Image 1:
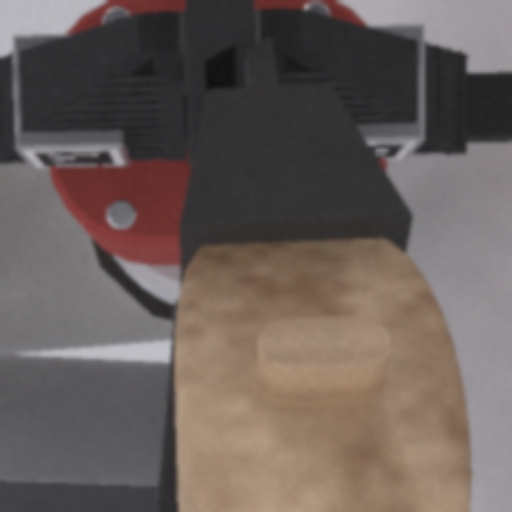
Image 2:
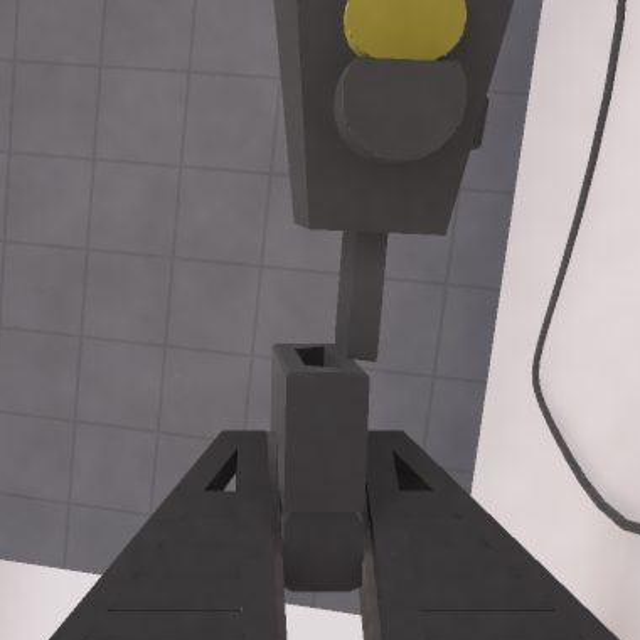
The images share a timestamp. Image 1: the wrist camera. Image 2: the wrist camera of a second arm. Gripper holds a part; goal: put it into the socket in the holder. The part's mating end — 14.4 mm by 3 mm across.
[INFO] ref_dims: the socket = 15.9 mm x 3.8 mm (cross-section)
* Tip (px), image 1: (256, 86)
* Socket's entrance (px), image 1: (220, 100)
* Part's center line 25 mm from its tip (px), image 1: (273, 221)
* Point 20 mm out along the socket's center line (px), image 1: (223, 205)
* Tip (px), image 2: (353, 351)
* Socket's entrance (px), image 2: (316, 356)
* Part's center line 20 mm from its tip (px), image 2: (367, 169)
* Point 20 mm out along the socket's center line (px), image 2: (320, 171)
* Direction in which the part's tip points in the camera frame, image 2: [-0.04, 0.97, 0.22]
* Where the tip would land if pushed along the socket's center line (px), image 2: (353, 353)
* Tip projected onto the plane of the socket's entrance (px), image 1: (256, 84)

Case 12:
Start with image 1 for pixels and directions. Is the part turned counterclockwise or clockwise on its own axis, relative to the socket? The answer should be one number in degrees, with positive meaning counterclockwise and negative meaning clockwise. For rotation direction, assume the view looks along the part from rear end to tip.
-1

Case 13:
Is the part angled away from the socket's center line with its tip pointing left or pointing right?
Left

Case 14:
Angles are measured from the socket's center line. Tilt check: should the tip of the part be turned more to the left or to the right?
right

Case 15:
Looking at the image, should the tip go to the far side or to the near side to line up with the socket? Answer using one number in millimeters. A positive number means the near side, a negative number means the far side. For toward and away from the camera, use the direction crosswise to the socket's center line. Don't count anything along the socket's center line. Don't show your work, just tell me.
-2.0

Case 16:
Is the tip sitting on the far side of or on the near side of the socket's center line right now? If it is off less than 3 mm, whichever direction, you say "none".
none

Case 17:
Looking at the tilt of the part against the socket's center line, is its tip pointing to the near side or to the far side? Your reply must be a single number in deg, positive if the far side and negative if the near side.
-1

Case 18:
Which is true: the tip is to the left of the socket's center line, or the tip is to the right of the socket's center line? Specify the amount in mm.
Right, 4.5 mm

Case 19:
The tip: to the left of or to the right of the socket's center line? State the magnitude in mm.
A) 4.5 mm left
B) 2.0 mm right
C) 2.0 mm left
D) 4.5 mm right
D

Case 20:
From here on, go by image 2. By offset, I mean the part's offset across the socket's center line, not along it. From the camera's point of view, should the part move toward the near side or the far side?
Toward the near side.
